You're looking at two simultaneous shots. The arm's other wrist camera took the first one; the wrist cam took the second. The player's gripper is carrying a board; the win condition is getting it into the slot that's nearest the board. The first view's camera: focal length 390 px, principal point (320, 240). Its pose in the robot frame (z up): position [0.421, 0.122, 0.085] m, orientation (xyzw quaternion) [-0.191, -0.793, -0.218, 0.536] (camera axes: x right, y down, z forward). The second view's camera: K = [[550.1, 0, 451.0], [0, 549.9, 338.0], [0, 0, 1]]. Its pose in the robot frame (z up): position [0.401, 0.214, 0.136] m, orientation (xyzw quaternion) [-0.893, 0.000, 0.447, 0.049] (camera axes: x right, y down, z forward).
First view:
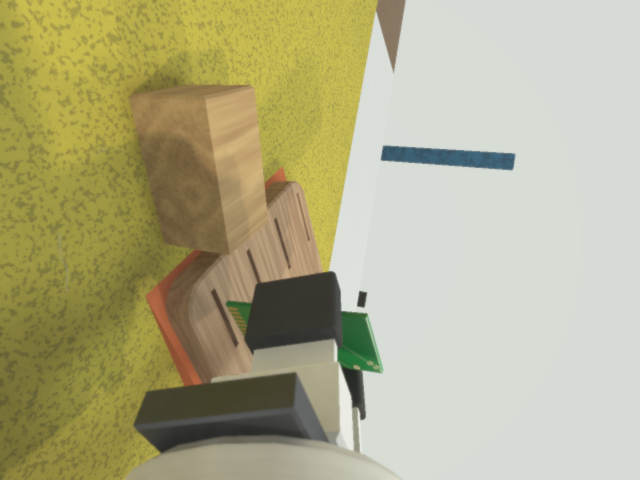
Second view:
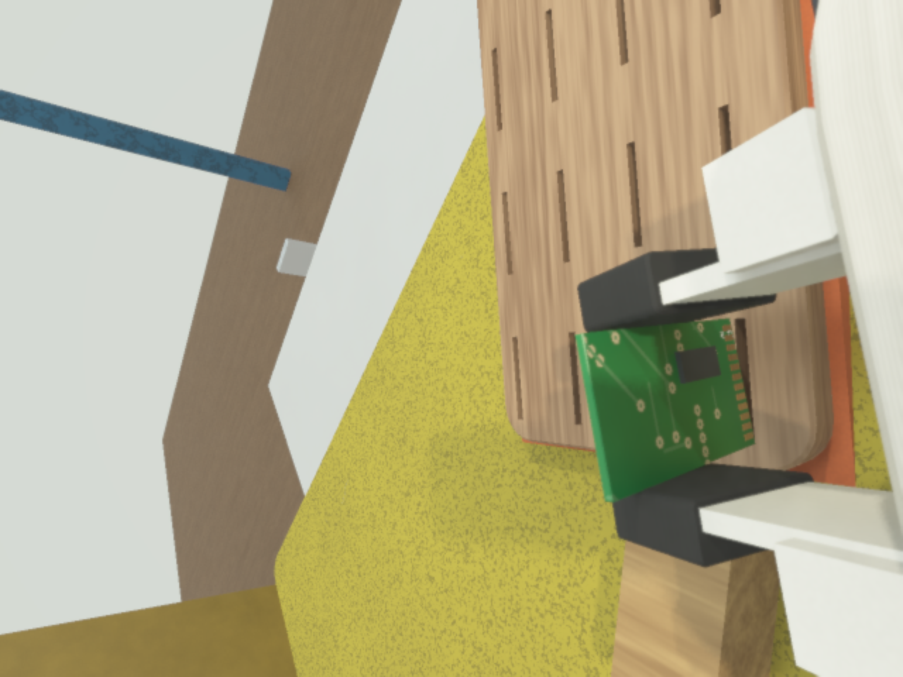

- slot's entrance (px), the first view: (225, 319)
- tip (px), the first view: (241, 328)
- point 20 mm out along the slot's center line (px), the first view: (275, 326)
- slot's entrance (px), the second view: (744, 379)
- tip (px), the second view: (739, 380)
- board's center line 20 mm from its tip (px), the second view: (686, 393)
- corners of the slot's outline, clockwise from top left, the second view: (734, 318), (745, 317), (754, 441), (743, 440)
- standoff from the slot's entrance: 8.0 mm
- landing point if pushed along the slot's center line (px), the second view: (757, 377)
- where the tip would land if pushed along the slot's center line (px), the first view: (221, 325)
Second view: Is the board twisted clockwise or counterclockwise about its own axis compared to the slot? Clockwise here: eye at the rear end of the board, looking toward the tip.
counterclockwise
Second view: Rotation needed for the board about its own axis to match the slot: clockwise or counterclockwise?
clockwise
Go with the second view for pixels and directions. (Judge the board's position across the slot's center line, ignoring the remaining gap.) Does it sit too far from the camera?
No.
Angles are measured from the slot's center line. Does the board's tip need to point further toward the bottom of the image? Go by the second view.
Yes
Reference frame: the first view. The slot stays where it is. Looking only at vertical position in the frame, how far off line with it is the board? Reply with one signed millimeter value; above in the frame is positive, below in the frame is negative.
-2.3 mm
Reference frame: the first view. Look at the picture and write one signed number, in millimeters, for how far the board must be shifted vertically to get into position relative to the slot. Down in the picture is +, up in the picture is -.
-2.3 mm
